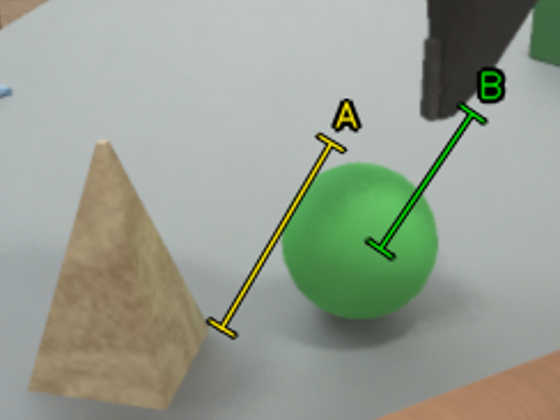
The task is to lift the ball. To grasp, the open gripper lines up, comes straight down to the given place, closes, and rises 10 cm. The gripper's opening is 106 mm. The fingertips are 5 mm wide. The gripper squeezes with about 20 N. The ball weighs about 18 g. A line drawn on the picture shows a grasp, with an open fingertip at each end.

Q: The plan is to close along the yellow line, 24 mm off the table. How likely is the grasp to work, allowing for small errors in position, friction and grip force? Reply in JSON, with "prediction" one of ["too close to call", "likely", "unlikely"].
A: {"prediction": "unlikely"}
